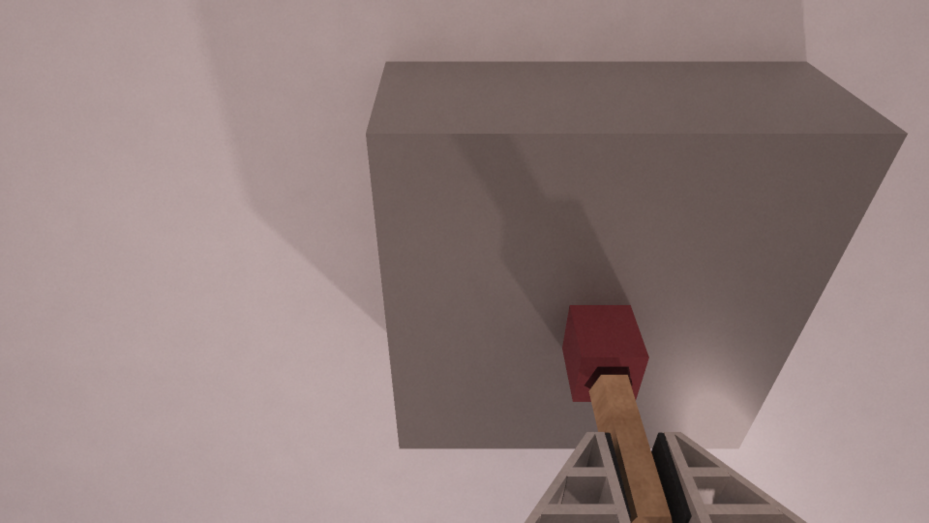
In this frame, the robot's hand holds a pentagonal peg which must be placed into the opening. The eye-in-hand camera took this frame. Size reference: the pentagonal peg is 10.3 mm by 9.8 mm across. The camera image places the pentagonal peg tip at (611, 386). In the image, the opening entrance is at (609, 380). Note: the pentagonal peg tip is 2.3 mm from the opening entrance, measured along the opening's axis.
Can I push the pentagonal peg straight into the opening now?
Yes. It's lined up and straight, so slide it straight in.
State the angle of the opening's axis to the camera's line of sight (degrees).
52°
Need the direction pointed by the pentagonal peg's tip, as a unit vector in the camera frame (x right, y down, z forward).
[0.00, -0.62, 0.79]
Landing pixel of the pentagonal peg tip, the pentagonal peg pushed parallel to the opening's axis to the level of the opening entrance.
(609, 379)
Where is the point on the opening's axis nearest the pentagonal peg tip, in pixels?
(611, 388)
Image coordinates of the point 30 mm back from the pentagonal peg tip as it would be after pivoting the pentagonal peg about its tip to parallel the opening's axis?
(643, 506)
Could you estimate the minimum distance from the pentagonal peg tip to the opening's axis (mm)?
0.5 mm
